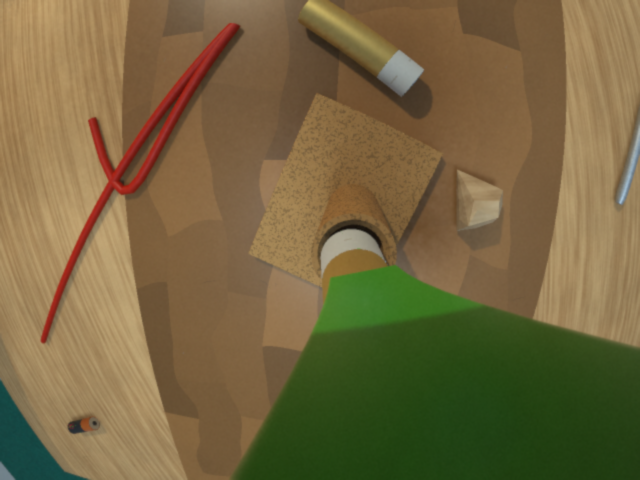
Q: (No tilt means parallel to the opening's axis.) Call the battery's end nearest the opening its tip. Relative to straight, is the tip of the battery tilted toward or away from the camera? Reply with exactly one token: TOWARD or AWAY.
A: TOWARD

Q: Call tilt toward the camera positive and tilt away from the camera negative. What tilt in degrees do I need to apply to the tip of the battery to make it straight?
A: -5°

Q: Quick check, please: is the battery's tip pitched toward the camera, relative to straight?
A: Yes

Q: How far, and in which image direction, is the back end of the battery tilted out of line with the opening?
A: 6° to the right

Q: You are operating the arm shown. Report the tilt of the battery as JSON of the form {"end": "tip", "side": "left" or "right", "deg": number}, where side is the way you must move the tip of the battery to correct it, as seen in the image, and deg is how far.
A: {"end": "tip", "side": "right", "deg": 6}

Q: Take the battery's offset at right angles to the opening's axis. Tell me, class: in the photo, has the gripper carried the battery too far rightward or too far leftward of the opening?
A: It has carried it too far leftward.
